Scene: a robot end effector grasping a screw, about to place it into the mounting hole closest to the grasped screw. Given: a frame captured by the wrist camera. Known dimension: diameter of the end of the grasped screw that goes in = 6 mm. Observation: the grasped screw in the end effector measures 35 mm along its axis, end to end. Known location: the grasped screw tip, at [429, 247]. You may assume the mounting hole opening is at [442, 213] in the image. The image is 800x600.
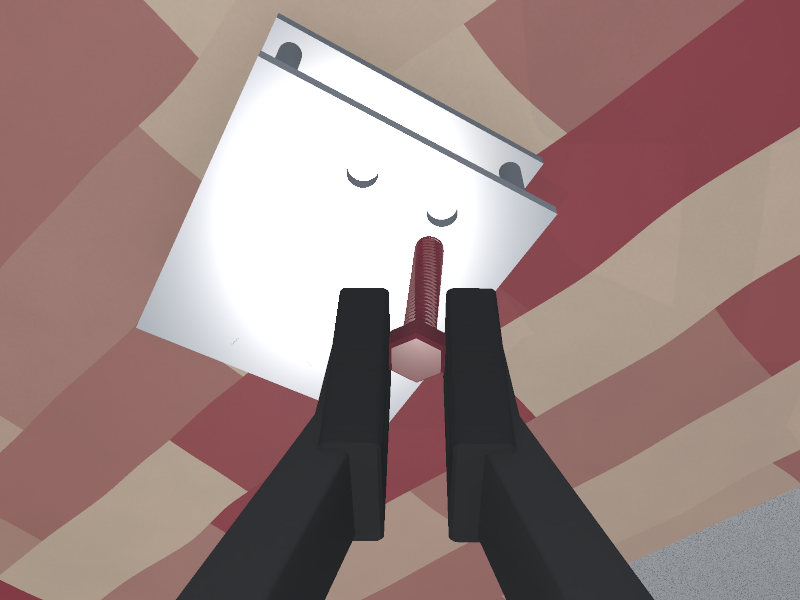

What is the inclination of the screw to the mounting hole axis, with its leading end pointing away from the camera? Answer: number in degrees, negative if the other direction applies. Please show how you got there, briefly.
If it were straight, the screw would be seen about 34° from end-on
It's seen about 32° from end-on
Its rear end leans 34 - 32 = 2° toward the camera, so its leading end points away from the camera
So: +2

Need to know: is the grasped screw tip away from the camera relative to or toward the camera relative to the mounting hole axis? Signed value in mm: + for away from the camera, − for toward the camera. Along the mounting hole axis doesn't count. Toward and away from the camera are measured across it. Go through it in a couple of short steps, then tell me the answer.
Leading end at [429, 247], mounting hole at [442, 213]
Gap along the axis ≈ 5.6 mm
Pushed straight in, it lands at [429, 232]
Its miss has a component of 18.6 px away from the camera
Scale that way ≈ 4.12 px/mm
Offset = 18.6 / 4.12 = 4.5 mm
So: +4.5

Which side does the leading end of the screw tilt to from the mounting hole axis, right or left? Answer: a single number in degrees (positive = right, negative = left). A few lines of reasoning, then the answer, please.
Leading end at [429, 247]
30 mm back along its center line: [418, 340]
If it were straight, that would be at [431, 345]
The difference has a component of 12.2 px left
At about 5.84 px/mm, that's 12.2 / 5.84 = 2.1 mm
Its rear end leans asin(2.1 / 30) = 4° that way, so its leading end points right
So: +4
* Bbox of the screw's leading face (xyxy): [415, 235, 443, 259]
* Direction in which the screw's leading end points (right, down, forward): [0.09, -0.58, 0.81]
